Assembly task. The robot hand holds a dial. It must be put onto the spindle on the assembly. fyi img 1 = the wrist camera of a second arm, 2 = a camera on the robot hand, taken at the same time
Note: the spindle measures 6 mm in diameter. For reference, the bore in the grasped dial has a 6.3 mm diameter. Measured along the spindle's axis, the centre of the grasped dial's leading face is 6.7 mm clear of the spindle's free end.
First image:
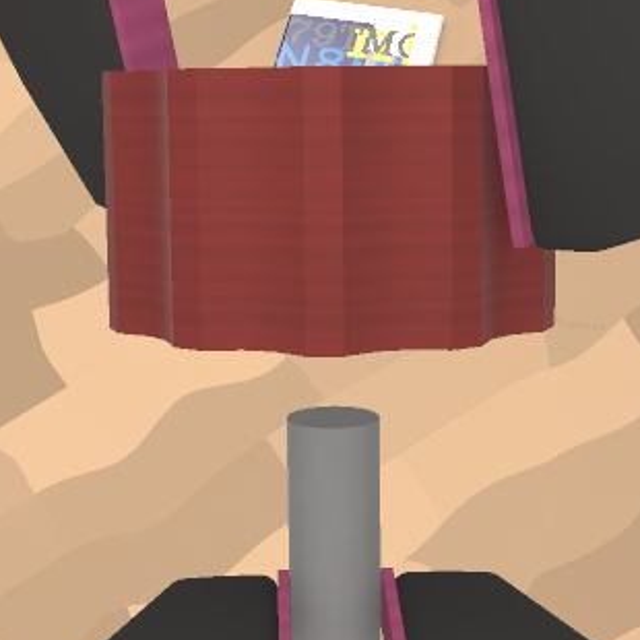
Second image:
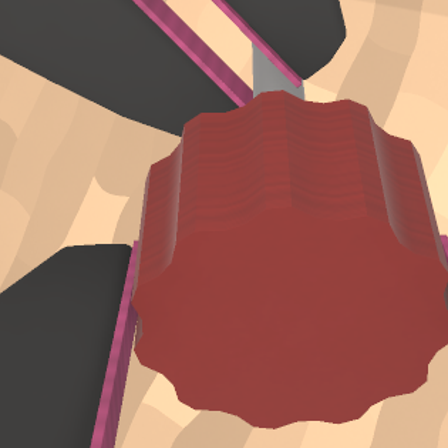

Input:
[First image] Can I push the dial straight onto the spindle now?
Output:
Yes. It's lined up and straight, so guide it straight on.
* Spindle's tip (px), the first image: (333, 416)
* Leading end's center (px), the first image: (331, 313)
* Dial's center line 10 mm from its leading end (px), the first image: (330, 156)
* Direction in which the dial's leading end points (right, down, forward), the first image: [0.01, 0.99, 0.13]
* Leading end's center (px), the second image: (286, 205)
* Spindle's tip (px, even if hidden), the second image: (283, 161)
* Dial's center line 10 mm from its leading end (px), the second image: (291, 281)
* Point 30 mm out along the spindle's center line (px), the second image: (299, 408)
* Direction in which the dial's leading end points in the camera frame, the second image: [-0.01, -0.56, 0.83]
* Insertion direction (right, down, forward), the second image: [-0.01, -0.56, 0.83]
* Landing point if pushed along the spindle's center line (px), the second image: (283, 161)
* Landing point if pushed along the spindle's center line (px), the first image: (333, 416)
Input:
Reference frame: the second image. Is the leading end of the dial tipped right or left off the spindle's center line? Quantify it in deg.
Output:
0°
